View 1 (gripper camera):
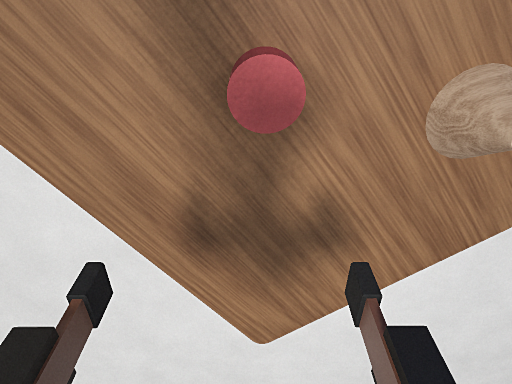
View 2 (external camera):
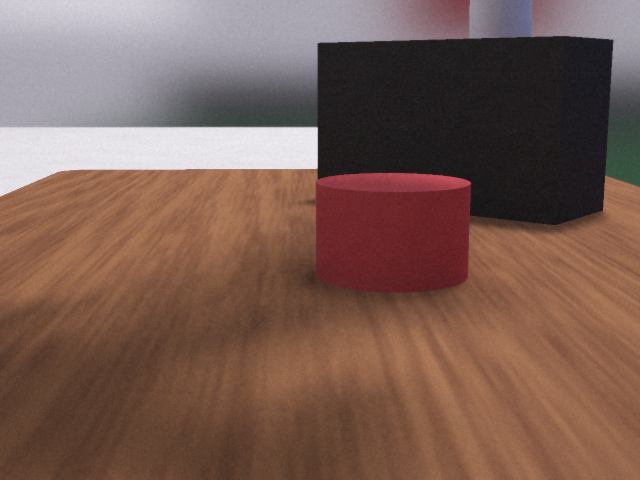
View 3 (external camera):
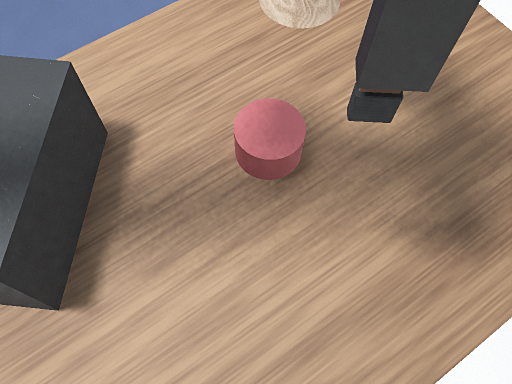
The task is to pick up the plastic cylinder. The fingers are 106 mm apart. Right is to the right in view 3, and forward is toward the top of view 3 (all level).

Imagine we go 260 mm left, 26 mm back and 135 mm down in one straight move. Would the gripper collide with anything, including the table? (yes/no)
yes
